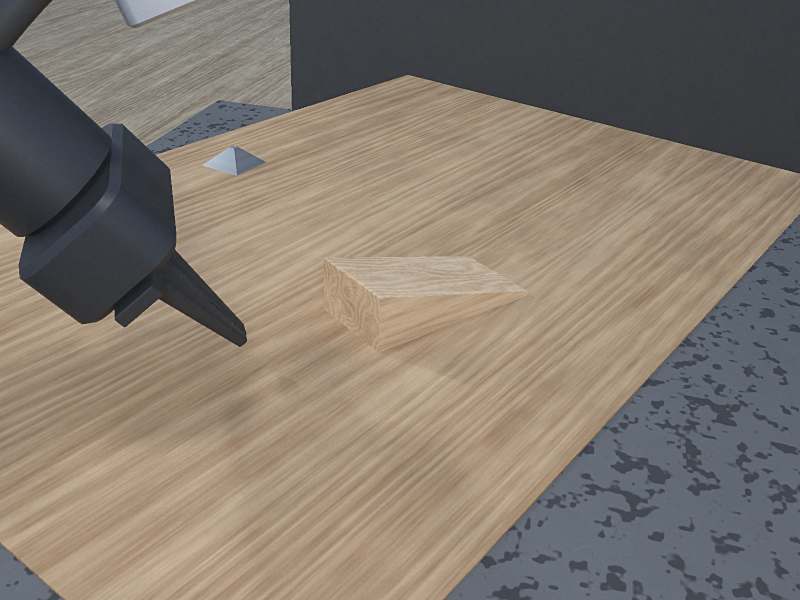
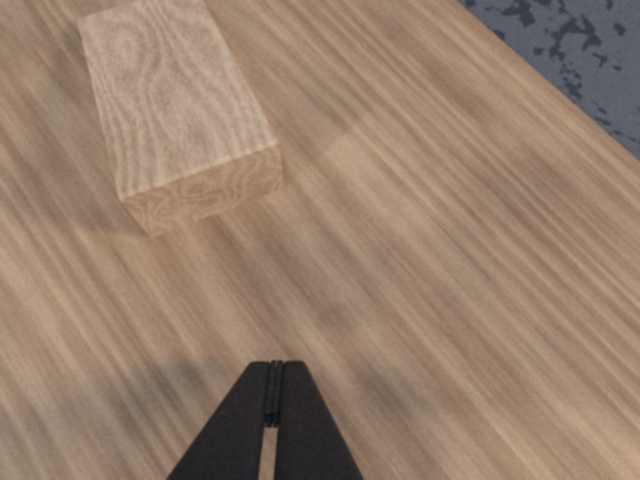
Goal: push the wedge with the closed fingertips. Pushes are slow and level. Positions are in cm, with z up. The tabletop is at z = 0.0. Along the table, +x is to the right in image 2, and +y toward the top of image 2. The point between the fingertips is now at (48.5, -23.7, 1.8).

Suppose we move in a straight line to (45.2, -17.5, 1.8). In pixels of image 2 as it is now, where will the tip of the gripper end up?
(184, 178)

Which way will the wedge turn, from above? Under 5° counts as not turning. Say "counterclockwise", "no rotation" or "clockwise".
no rotation

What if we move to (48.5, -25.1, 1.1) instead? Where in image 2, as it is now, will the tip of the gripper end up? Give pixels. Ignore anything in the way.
(277, 420)
